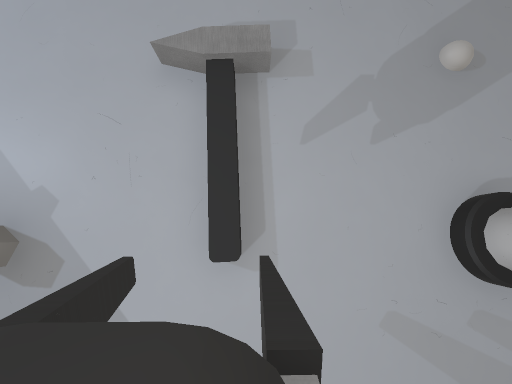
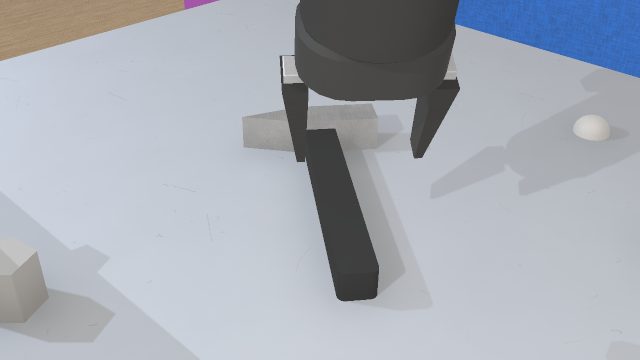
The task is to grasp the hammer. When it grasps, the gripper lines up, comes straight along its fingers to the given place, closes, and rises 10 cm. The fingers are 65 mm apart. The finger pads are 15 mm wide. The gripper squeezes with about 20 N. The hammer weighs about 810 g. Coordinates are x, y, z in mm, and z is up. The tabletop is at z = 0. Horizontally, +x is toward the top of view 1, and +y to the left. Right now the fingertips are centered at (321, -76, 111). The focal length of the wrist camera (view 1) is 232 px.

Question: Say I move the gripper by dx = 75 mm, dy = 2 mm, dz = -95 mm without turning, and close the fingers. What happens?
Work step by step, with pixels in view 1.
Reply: Open fingertips: (188, 173) and (255, 173)
Their height above the table: 16 mm
Way in: clear.
The fingers overlap it by 11 mm from their tips.
Width at the pads: 28 mm
Once gripped, the pads press on it head-on.
Weight: about 810 g
Center of mass: (224, 61)
That's more twist than the pads can resist.
Answer: It swings in the fingers, since they grip too far from its center of mass.
